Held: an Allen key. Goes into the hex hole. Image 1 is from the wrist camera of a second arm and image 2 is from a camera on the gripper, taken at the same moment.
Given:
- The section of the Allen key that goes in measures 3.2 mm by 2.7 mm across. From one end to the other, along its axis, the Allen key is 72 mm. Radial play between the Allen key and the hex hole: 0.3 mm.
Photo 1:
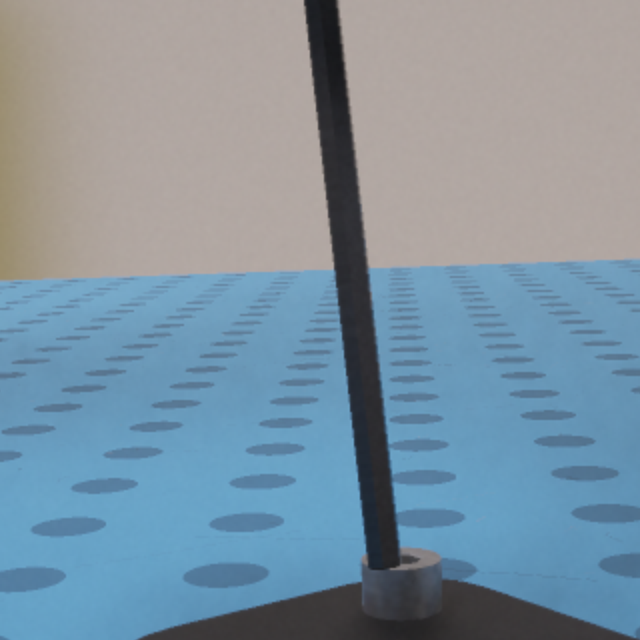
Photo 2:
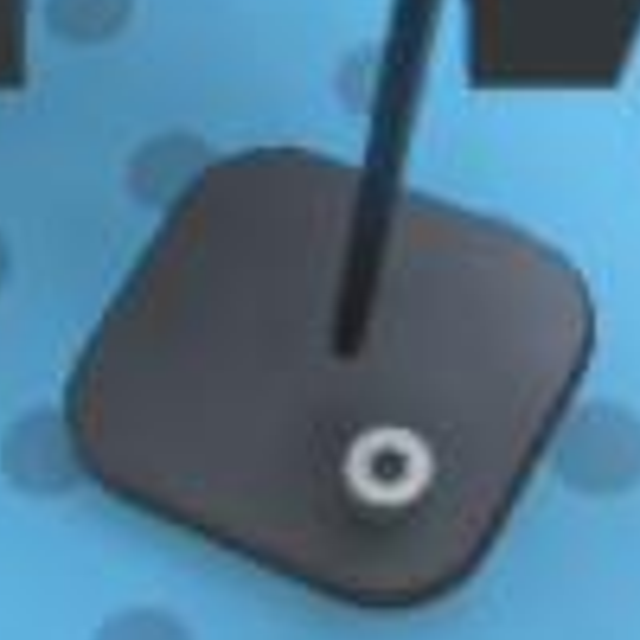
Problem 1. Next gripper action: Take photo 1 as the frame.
Tilt the Allen key's tail end 4.7° to the right and 8.1° nearer to the camera, pivoting on its tip. Twist it 17.9° clockwise, as seen from its tail end. Shift the Allen key 1.4 mm to the right and 11.5 mm further from the camera. Then guide it straight in.
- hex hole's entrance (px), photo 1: (401, 558)
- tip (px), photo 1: (385, 567)
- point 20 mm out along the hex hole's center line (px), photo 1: (394, 346)
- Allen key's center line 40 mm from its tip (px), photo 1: (332, 98)
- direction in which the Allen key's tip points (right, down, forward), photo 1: [0.11, 0.99, 0.02]
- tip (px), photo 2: (345, 344)
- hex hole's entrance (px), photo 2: (388, 465)
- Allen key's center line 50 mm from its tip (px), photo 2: (409, 42)
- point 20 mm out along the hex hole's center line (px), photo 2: (380, 359)
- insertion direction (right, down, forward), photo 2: [0.14, 0.37, 0.92]
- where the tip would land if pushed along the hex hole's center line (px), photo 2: (347, 358)
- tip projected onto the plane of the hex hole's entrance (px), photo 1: (386, 596)
